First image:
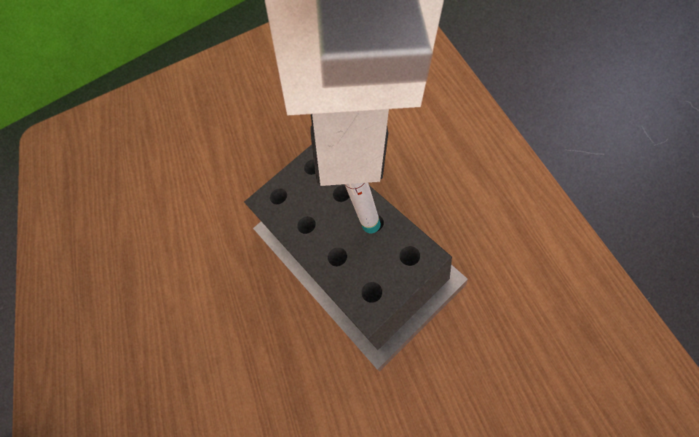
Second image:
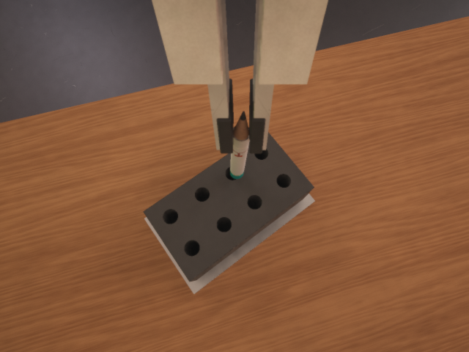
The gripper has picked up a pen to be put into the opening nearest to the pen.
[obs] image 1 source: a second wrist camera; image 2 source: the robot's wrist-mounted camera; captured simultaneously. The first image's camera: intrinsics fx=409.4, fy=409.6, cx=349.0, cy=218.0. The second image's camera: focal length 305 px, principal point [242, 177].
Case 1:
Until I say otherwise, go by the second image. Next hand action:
Move the pen 3.3 mm to the left and 1.2 mm away from the viewer. Then push it straight in.
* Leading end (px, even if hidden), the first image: [371, 225]
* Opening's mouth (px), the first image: [374, 223]
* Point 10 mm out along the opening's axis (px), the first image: [371, 215]
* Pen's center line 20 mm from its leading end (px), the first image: [366, 210]
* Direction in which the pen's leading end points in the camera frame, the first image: [0.18, 0.40, 0.90]
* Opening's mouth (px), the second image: [232, 173]
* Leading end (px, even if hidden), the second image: [236, 173]
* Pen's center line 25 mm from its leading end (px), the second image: [238, 161]
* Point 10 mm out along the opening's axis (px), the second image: [232, 169]
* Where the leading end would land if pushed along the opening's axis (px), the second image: [236, 174]
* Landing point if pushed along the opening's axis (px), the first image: [372, 228]
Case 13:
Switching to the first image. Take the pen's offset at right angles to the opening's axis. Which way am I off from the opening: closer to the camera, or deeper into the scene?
Closer to the camera.
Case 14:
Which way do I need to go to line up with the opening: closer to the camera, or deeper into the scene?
Deeper into the scene.
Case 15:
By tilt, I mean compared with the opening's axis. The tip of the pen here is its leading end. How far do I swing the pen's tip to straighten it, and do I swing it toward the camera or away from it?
2°, toward the camera
